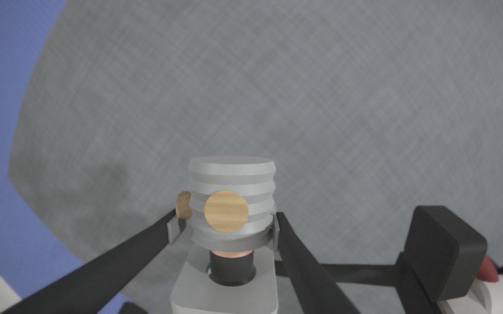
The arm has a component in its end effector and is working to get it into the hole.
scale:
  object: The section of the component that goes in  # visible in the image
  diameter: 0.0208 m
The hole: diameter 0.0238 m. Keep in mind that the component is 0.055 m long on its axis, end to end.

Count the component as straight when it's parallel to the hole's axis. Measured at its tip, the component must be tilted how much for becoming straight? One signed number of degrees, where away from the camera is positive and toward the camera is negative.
+6°
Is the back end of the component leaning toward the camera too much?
No
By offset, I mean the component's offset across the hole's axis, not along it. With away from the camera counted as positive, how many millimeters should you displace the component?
3.6 mm
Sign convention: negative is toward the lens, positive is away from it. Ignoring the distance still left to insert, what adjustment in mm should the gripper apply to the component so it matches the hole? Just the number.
3.6
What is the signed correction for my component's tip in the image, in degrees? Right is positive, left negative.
-2°
